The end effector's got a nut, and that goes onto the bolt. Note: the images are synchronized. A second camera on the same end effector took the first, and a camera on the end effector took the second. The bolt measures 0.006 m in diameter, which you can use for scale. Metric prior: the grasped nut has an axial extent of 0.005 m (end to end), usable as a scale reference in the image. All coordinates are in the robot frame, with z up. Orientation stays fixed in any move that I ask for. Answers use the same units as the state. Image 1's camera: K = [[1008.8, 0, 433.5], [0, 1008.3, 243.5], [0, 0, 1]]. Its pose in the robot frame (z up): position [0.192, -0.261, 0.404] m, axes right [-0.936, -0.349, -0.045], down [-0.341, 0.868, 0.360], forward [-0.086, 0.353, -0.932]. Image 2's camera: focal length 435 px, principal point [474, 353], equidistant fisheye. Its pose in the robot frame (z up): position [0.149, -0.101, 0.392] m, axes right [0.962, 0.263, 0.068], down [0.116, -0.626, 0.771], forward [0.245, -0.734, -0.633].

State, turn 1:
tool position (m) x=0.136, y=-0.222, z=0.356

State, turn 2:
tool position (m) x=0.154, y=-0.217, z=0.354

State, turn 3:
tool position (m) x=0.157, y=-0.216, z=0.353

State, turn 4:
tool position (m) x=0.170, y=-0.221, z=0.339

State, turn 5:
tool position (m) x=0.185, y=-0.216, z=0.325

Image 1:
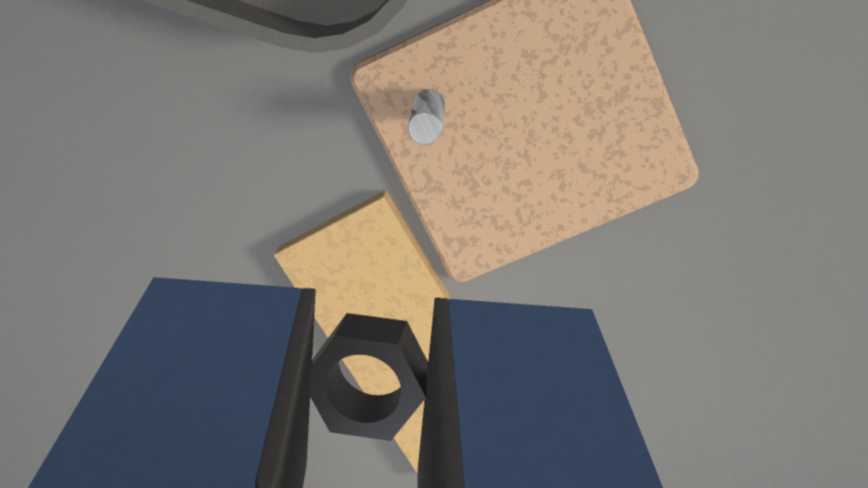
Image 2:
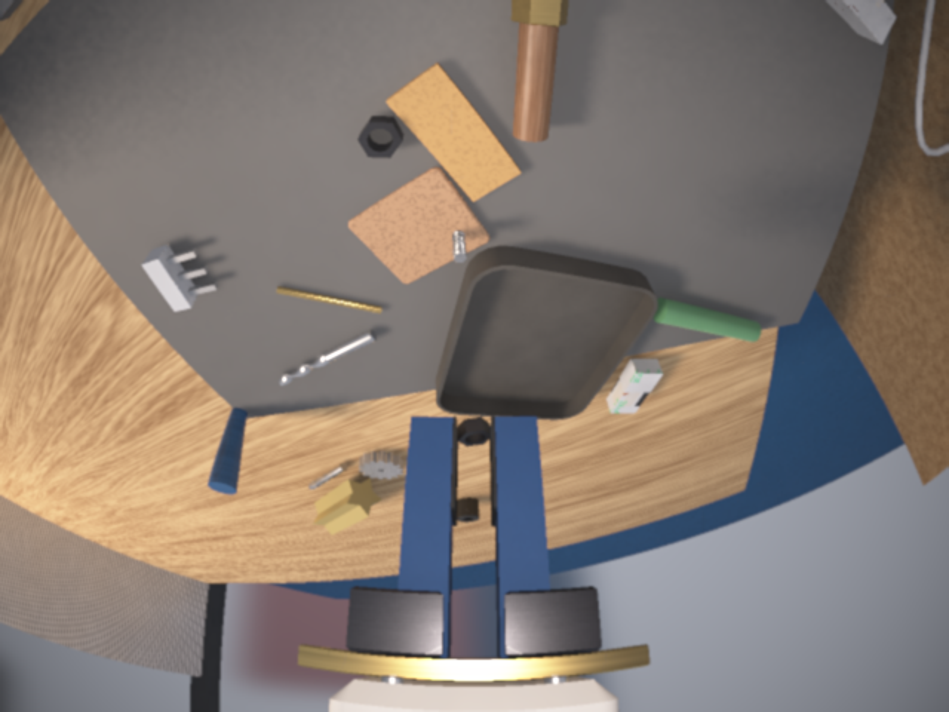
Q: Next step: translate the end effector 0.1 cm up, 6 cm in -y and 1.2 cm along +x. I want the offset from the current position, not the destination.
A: x=0.012, y=-0.060, z=0.001
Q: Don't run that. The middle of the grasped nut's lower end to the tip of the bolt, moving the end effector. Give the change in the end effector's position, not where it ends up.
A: x=0.000, y=0.000, z=-0.085
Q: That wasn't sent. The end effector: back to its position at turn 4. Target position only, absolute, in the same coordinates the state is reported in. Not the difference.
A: x=0.170, y=-0.221, z=0.339
